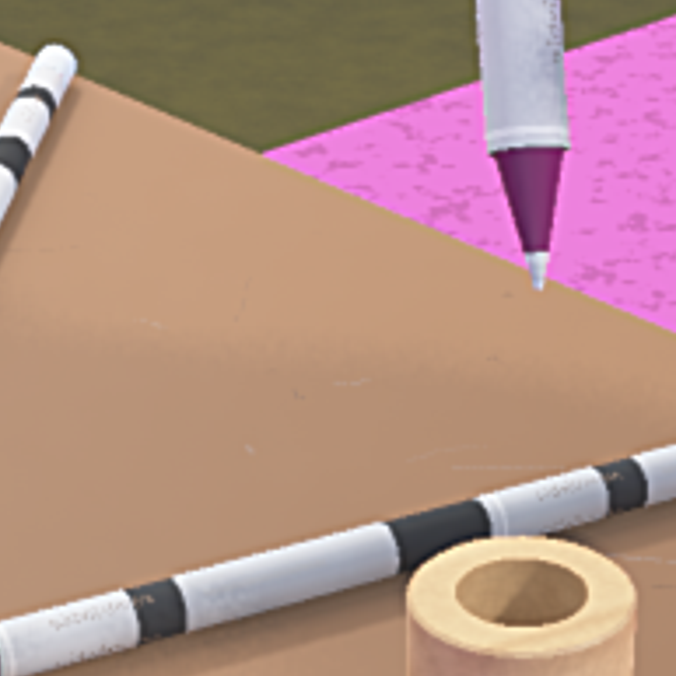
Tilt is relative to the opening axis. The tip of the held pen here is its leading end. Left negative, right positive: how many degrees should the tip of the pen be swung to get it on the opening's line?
-6°
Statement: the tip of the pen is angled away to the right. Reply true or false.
true
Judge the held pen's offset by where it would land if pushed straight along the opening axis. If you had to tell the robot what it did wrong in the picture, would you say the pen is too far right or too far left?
I'd say it's too far right.
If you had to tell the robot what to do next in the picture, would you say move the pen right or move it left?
I'd say move it left.
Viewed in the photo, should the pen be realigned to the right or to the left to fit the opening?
Left
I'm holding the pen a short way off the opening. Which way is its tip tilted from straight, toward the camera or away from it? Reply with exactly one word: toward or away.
toward
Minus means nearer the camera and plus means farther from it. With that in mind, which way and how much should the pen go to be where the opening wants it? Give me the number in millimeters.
-1 mm
